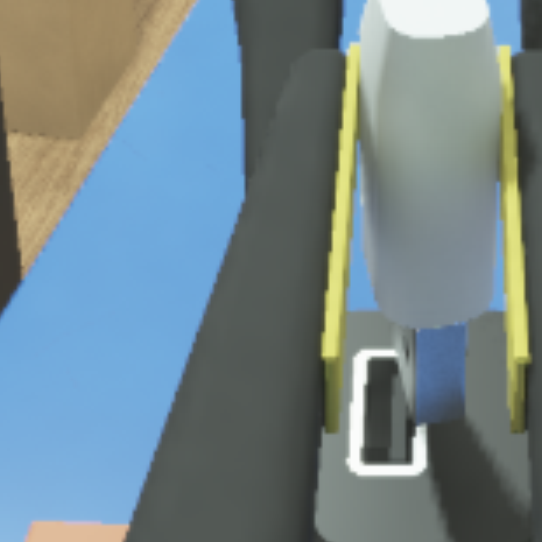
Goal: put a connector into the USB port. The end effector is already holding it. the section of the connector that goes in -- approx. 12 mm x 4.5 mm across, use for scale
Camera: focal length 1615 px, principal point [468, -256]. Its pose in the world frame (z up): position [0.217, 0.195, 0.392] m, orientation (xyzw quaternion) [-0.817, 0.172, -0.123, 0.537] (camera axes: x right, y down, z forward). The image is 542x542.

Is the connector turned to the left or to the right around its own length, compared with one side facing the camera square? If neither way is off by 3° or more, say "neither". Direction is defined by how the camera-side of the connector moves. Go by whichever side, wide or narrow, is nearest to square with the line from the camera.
Right

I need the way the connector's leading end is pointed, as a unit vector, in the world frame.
[0.01, 0.04, -1.00]

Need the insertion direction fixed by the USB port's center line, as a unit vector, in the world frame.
[0.01, 0.04, -1.00]

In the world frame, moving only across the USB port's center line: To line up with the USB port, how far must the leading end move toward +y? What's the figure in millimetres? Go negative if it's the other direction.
2.3

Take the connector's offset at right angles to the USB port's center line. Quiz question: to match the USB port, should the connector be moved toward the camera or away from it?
Away from it

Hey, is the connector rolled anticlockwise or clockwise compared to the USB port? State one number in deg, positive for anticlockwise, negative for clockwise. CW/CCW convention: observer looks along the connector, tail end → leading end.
12

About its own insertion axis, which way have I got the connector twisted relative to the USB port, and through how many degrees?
Counterclockwise, through 12 degrees.

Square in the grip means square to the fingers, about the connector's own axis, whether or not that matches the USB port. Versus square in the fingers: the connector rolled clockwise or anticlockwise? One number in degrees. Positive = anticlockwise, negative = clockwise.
12

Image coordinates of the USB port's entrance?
[389, 409]

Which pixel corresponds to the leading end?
[425, 371]

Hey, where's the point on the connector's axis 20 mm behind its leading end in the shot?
[427, 197]

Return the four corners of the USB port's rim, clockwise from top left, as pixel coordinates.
[365, 357], [416, 357], [414, 466], [359, 465]

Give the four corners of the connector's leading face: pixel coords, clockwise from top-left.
[388, 325], [435, 317], [465, 419], [414, 428]

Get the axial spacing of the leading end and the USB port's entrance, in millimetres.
6.0

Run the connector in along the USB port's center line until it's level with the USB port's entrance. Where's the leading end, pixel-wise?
[424, 419]

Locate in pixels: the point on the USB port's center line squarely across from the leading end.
[389, 361]

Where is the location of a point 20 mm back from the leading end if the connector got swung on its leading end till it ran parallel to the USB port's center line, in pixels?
[427, 197]
